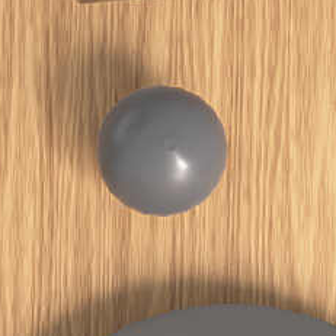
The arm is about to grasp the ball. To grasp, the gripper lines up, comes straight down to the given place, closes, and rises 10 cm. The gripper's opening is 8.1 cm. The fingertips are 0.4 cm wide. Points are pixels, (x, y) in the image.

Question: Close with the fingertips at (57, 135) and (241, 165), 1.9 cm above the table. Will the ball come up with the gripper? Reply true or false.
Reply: true
